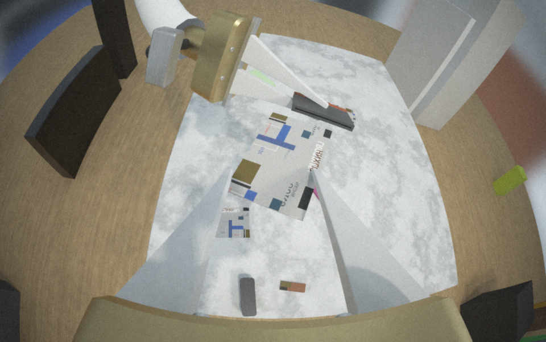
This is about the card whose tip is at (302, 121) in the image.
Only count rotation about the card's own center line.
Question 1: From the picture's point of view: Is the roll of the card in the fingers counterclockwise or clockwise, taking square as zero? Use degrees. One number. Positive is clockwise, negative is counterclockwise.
3
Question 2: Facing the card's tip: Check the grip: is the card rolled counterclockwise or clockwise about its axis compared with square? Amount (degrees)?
counterclockwise, 3°
